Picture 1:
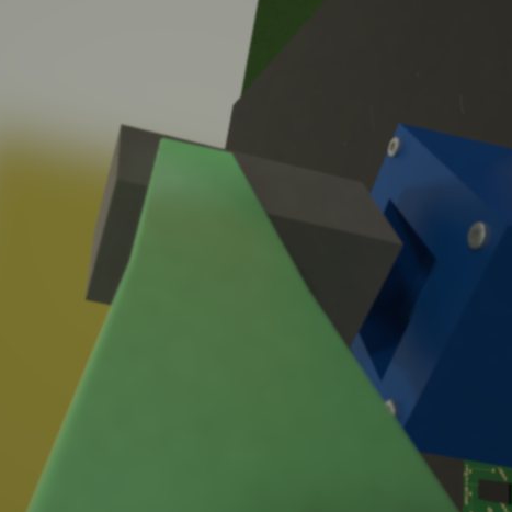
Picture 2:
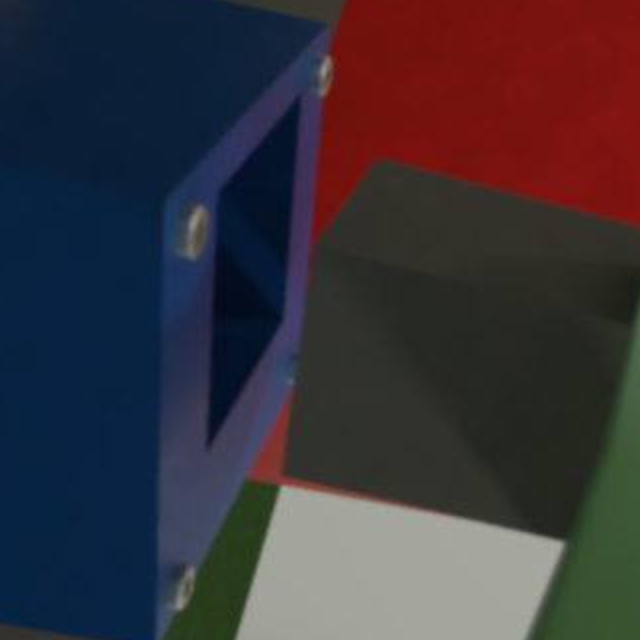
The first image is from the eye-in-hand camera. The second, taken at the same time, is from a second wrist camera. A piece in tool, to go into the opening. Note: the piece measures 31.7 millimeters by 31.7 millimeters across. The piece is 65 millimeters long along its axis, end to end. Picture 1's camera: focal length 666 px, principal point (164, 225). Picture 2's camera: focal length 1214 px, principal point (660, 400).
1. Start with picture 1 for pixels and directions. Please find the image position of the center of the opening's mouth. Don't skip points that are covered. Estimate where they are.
(385, 285)
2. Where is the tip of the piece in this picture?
(355, 264)
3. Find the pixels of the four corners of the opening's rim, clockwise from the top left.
(389, 197), (438, 261), (381, 382), (345, 303)
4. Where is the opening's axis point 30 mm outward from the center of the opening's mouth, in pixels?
(274, 263)
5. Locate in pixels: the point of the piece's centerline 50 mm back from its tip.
(164, 222)
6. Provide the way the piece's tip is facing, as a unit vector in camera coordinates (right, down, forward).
[0.97, 0.21, 0.15]
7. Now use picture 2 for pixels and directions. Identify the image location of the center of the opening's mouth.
(255, 266)
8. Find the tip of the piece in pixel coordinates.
(331, 310)
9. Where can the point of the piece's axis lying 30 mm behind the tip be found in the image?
(557, 366)
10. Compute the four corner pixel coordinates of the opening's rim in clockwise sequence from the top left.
(302, 91), (284, 320), (205, 455), (217, 192)
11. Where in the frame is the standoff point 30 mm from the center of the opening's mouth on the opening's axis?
(490, 315)
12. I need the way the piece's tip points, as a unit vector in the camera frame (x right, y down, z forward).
[-0.97, -0.24, -0.10]
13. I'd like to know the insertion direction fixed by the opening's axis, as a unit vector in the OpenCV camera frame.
[-0.97, -0.20, -0.11]
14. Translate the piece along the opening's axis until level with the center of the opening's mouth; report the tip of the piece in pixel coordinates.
(254, 294)
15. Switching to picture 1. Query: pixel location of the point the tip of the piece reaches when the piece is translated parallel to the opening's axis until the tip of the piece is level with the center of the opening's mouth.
(391, 271)
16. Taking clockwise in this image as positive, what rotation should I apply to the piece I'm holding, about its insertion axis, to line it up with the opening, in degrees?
-3°
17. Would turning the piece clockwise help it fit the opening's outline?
No.
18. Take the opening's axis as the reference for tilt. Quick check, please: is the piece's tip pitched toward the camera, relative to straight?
No
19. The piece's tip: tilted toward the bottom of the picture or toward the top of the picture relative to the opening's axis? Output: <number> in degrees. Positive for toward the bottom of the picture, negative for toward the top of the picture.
+1
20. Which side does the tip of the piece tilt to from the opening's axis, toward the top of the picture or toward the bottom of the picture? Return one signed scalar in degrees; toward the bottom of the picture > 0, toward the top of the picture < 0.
+1
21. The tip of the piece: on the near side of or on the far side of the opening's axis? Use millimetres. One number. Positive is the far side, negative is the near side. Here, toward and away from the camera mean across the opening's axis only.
-1.7
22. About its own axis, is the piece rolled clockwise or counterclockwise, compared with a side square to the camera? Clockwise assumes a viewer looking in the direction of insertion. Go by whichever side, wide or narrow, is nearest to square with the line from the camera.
clockwise
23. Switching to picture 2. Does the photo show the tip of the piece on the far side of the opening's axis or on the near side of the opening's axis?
far side
